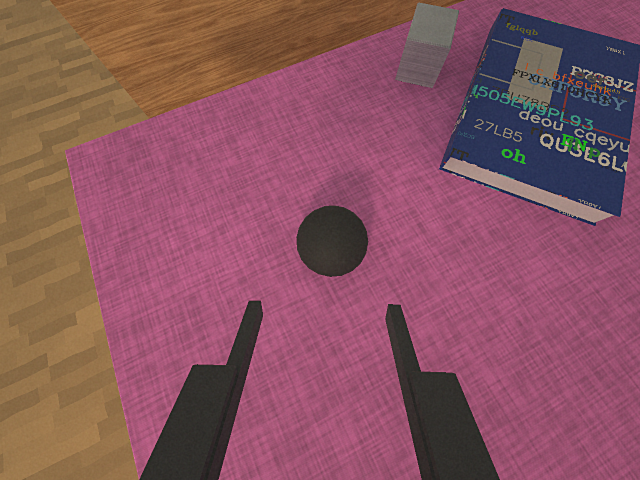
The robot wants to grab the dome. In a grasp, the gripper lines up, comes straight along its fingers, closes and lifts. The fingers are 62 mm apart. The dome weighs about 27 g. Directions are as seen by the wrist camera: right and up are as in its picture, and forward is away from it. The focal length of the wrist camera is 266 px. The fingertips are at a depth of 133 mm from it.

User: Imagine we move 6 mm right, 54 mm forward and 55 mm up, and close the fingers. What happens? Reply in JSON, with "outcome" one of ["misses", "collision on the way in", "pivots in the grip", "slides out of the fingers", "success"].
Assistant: {"outcome": "slides out of the fingers"}
